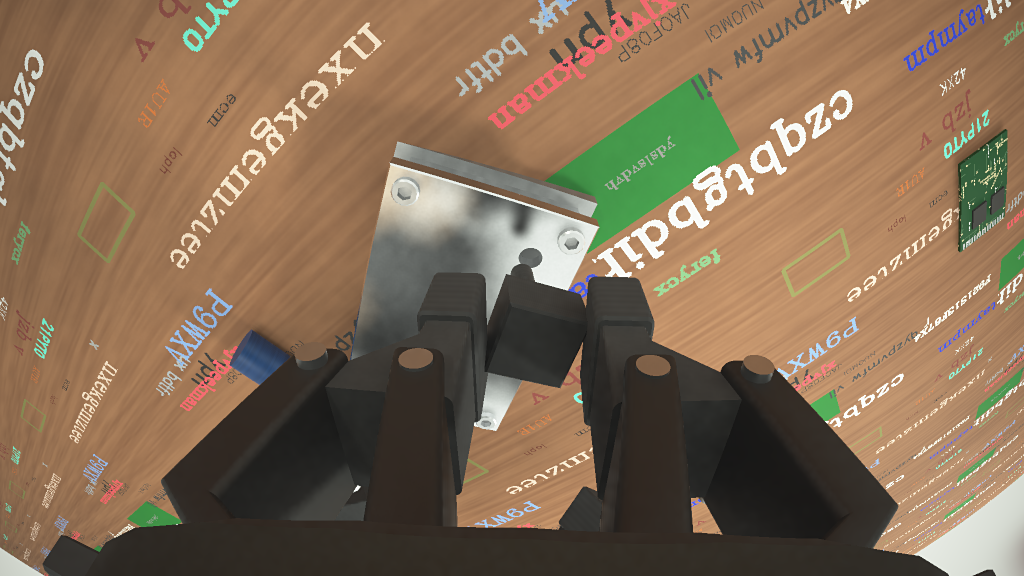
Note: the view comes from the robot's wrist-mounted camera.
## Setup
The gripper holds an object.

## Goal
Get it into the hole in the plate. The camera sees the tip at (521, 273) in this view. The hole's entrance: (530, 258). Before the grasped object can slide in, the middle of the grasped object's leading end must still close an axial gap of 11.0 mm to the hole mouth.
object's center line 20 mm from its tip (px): (530, 318)
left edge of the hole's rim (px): (518, 258)
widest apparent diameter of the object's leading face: 22 px
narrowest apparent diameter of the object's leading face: 20 px
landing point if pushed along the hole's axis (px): (521, 249)
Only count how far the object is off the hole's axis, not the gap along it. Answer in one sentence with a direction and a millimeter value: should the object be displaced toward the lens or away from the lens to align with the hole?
It should be displaced 2.5 mm away from the lens.
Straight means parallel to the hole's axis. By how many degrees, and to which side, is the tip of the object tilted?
5° to the left
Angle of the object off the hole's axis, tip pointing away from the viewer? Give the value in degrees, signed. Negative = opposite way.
+7
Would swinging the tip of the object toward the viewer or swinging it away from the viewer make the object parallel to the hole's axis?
toward
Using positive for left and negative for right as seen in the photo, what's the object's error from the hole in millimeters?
+2.3 mm
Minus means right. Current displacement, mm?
2.3 mm
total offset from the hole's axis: 3.4 mm
